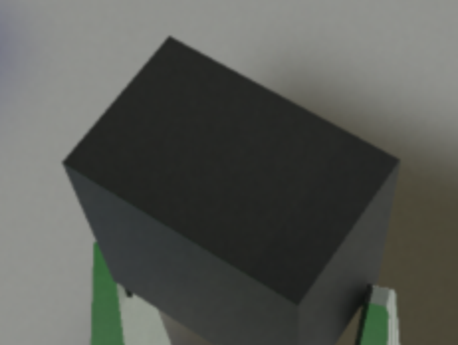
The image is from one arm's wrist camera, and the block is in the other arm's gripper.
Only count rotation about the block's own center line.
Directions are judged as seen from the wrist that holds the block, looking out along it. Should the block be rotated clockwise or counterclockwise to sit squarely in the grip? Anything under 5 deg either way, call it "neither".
clockwise
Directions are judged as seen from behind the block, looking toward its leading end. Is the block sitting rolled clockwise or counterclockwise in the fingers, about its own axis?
counterclockwise
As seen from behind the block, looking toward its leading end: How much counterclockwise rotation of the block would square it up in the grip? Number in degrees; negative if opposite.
-19
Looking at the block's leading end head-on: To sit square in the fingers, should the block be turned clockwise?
no
